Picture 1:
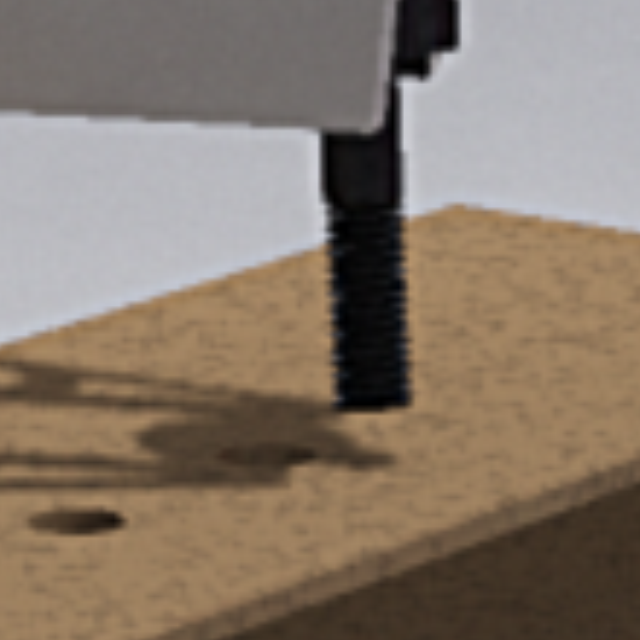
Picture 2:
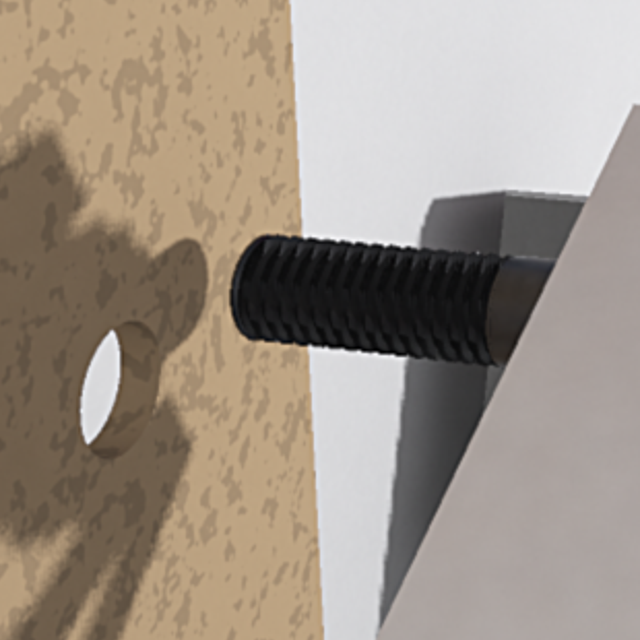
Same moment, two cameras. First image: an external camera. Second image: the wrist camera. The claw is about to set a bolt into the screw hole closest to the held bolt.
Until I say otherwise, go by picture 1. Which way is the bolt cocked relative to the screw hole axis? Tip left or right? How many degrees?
right, 2.8°

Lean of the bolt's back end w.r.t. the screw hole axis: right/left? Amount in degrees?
left, 2.8°

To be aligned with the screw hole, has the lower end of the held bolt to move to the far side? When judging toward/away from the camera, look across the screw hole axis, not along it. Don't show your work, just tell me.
yes

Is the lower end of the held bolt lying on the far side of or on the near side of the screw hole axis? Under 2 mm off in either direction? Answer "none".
none

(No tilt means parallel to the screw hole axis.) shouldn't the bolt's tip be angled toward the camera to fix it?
no

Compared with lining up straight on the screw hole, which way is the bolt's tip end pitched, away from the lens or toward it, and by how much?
Toward the lens, 5.3°
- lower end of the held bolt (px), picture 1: [373, 406]
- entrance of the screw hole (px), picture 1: [267, 455]
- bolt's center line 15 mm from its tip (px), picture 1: [361, 152]
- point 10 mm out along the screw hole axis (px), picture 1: [267, 290]
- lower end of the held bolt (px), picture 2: [259, 286]
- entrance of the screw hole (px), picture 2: [122, 389]
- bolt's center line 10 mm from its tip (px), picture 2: [463, 306]
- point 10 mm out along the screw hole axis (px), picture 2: [347, 414]
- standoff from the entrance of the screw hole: 0.3 cm
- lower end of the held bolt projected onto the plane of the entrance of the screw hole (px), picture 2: [190, 279]
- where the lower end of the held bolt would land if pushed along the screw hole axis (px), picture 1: [372, 461]

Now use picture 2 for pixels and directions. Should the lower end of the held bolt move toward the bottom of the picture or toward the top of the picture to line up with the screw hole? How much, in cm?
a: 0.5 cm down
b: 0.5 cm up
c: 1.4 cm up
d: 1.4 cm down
a
